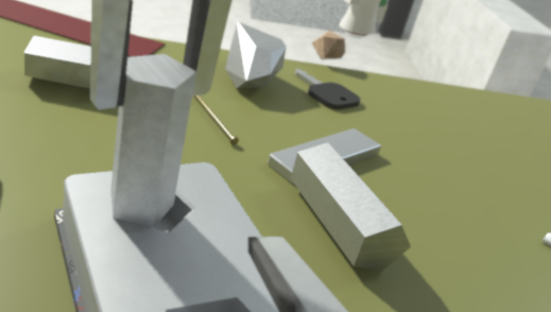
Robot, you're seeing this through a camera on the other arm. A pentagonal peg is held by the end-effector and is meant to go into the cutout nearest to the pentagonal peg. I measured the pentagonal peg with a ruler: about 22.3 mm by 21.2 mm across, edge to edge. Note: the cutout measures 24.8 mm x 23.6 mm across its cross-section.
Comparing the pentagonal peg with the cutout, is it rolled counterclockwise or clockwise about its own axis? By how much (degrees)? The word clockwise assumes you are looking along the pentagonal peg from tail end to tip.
Counterclockwise, 7°
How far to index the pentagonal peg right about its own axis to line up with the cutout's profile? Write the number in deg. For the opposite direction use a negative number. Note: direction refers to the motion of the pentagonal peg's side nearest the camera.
-7
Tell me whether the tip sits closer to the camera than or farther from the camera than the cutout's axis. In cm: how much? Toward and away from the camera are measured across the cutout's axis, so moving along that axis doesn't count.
Closer, 0.15 cm
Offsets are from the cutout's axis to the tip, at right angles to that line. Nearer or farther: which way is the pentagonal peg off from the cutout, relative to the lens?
Nearer
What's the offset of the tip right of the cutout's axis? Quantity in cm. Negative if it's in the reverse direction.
-0.52
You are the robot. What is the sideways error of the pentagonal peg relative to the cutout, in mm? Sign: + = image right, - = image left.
-5.2 mm
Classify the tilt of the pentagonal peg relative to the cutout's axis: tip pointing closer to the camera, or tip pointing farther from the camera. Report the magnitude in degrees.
Farther, 1°
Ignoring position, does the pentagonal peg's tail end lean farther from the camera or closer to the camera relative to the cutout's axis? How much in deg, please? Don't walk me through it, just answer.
Closer, 1°
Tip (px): x=139, y=204
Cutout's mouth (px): x=155, y=204
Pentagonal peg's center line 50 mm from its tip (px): x=156, y=73
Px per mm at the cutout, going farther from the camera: 1.9
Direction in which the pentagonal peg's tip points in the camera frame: [-0.10, 0.87, 0.48]
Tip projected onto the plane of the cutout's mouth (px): x=139, y=204
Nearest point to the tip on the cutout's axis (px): x=155, y=203
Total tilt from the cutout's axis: 1°
